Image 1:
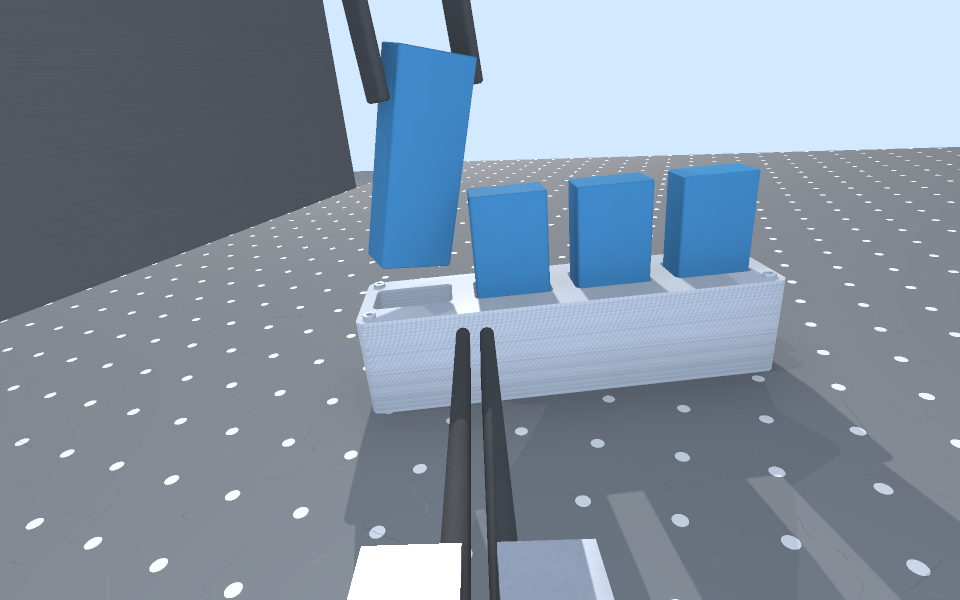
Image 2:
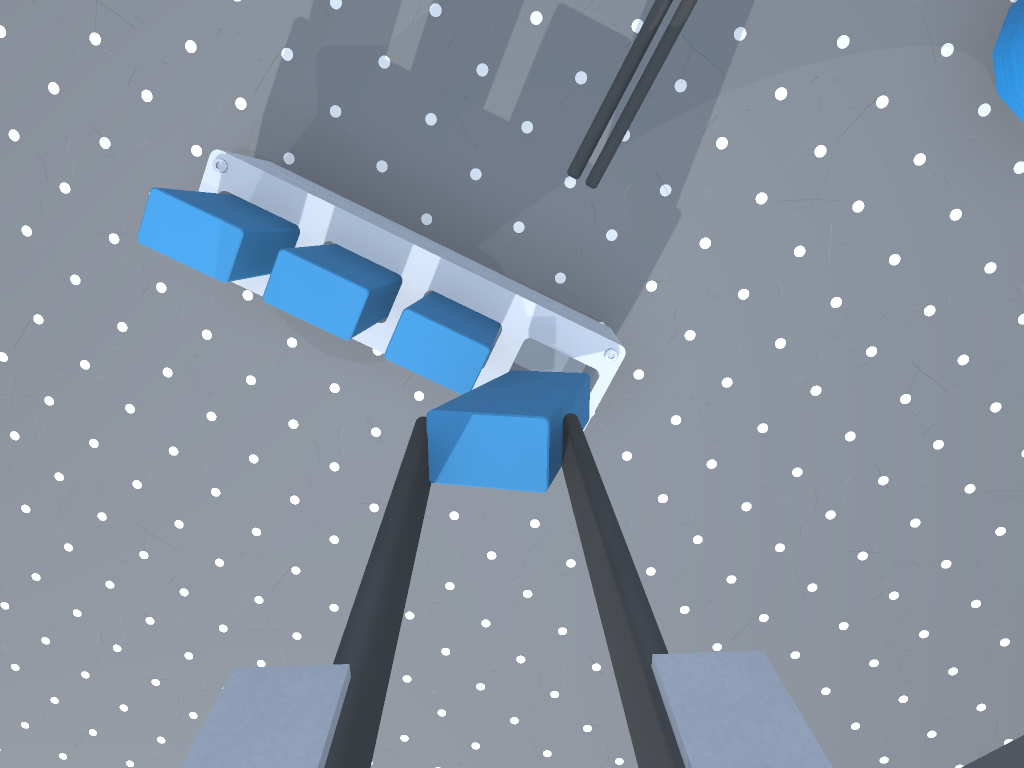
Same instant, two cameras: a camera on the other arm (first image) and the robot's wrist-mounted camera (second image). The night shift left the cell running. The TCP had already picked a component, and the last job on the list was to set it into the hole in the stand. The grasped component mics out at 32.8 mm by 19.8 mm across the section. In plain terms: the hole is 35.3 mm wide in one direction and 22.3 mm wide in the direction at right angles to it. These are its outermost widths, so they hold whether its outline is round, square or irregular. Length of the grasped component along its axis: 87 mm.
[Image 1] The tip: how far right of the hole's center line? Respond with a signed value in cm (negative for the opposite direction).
0.0

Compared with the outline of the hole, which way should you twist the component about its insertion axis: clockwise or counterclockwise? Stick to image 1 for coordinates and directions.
Twist it clockwise.

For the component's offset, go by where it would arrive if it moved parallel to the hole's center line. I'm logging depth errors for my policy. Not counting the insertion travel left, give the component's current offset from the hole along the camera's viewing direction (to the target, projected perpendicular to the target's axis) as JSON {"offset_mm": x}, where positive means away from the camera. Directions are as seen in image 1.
{"offset_mm": 4}

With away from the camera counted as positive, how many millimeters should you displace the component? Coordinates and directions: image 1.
-4 mm

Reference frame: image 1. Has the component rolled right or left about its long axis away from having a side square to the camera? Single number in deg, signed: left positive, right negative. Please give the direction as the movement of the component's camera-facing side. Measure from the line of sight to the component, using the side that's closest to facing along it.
-24

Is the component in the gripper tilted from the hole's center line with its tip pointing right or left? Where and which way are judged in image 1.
Left

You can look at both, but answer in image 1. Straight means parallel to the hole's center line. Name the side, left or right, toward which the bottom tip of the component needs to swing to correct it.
right
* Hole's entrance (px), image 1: (413, 296)
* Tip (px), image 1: (409, 259)
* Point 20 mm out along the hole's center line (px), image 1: (407, 254)
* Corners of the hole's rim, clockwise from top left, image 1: (378, 290), (451, 283), (452, 301), (371, 309)
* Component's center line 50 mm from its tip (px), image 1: (420, 146)
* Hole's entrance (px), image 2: (552, 377)
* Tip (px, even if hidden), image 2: (548, 396)
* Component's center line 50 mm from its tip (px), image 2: (519, 421)
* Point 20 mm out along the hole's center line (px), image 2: (553, 389)
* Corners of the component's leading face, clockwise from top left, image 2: (510, 371), (589, 374), (588, 421), (509, 417)
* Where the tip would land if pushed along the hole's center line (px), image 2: (548, 385)
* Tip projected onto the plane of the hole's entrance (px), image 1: (414, 292)

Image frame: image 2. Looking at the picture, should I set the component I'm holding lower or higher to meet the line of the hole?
higher

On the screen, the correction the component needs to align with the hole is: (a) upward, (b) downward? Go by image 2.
(a) upward
